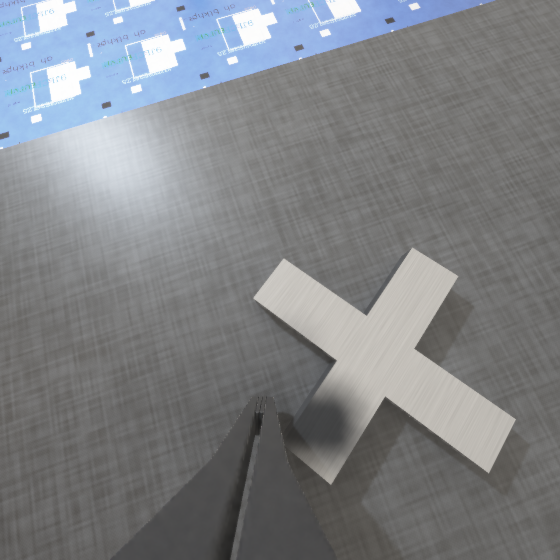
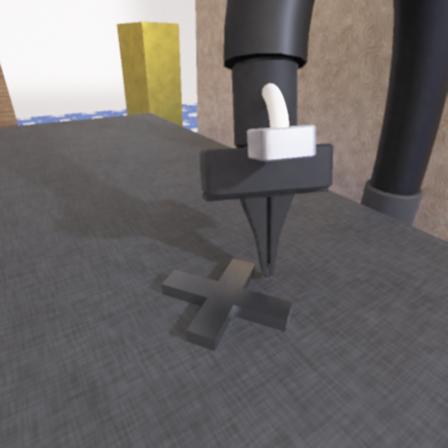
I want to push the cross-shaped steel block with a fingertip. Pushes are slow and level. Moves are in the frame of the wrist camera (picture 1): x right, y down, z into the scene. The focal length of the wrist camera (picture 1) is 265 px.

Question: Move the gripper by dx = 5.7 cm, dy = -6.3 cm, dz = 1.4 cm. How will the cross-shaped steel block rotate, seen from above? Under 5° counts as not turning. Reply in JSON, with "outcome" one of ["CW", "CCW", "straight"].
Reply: {"outcome": "CW"}

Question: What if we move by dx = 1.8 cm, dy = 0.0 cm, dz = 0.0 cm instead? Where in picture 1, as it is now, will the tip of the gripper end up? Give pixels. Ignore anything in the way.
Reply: [301, 406]

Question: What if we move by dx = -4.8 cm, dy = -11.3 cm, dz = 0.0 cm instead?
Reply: [163, 169]

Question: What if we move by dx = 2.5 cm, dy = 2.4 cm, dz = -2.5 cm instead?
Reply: [323, 501]

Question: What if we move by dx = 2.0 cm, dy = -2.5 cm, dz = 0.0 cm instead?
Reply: [305, 354]

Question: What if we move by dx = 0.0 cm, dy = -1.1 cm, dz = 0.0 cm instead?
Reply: [262, 382]

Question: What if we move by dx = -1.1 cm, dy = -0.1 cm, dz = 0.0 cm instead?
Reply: [240, 403]
